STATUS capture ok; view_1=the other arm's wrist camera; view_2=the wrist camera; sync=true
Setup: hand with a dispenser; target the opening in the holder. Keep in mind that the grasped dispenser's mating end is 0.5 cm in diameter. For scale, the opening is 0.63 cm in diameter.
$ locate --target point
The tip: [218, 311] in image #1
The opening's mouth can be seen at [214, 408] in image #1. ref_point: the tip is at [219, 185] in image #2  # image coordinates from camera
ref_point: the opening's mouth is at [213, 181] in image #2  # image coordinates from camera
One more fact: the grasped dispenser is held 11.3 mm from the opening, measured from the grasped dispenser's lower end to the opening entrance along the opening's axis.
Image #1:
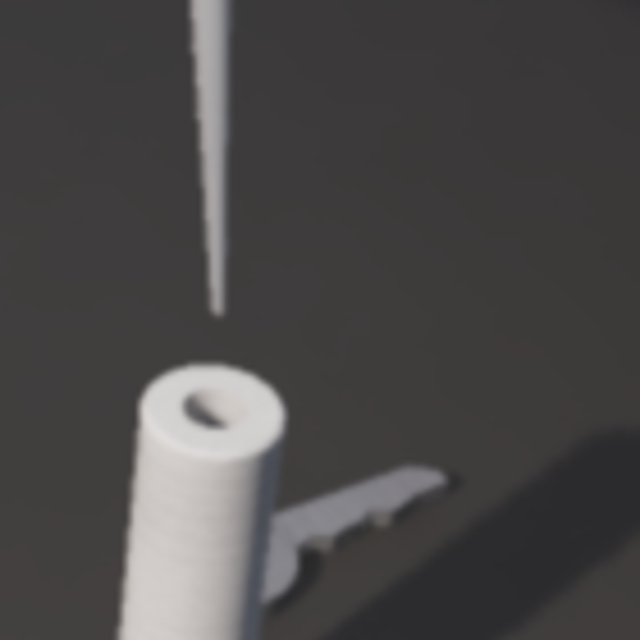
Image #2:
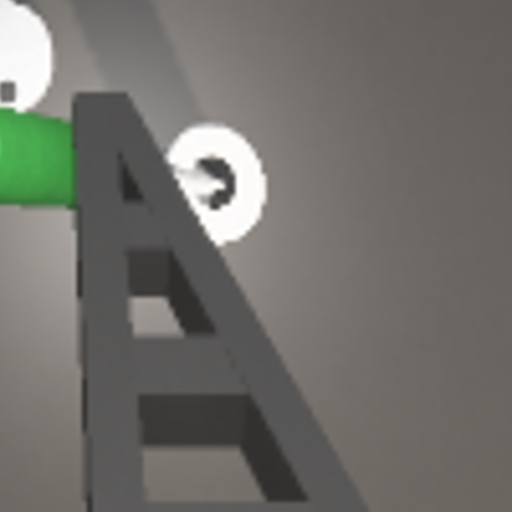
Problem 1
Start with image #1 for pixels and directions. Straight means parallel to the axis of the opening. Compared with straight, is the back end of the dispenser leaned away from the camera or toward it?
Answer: Away from the camera

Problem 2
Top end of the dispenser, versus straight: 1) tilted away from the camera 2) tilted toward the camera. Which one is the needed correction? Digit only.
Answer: 2

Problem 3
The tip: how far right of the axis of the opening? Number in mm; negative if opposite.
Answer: -0.5

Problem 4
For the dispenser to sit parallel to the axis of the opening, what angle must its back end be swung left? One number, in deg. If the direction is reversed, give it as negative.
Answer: -7

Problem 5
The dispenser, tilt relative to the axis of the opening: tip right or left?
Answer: right

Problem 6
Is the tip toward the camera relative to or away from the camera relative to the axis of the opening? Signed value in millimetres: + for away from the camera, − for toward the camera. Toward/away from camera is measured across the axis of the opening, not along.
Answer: -0.3
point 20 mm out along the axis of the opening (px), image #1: [232, 233]
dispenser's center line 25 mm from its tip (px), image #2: [165, 177]
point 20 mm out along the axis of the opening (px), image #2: [224, 178]
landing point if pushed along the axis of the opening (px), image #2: [213, 186]
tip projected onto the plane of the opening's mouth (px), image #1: [208, 409]

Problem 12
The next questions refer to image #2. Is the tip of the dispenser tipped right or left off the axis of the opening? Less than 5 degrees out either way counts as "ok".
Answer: right
